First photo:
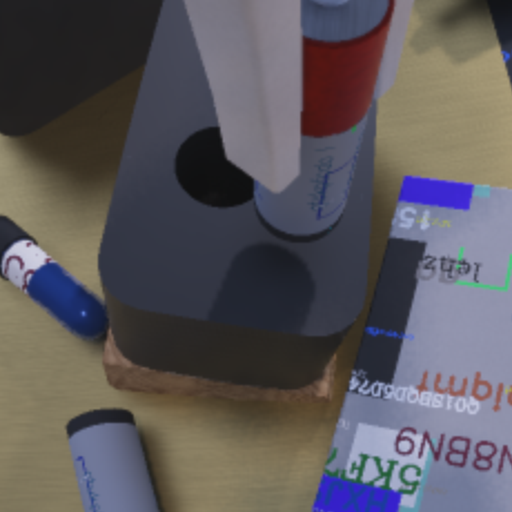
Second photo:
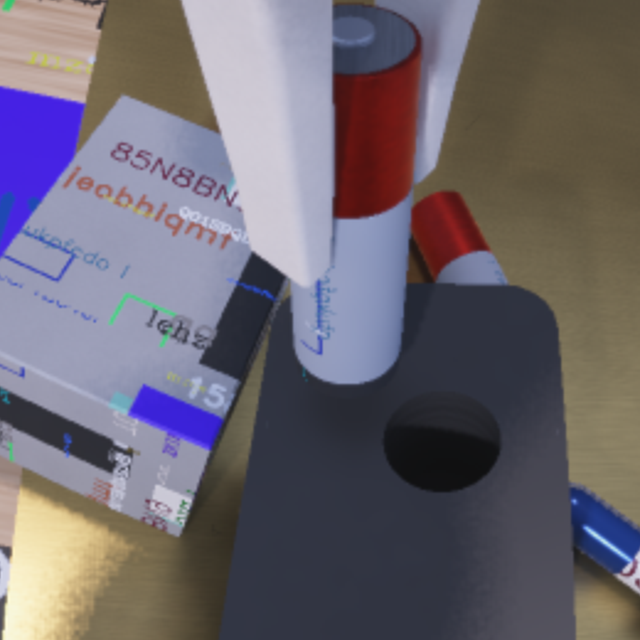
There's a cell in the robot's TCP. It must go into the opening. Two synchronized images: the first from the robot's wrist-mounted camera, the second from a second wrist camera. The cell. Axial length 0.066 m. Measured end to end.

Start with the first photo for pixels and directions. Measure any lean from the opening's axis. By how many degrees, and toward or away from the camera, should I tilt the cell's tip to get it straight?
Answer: 3 degrees, toward the camera.
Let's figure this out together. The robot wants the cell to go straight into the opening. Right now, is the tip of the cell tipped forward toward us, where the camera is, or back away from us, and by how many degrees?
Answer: Back away from us, 3 degrees.
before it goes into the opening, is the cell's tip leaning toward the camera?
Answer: no
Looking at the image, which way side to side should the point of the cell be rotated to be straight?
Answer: Left
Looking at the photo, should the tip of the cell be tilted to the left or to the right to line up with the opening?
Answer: To the left.
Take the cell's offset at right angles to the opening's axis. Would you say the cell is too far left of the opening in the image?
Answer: No
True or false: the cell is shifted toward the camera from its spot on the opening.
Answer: True
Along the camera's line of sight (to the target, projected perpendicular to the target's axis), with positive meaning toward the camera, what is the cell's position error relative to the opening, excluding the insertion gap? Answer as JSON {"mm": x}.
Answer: {"mm": 10.2}
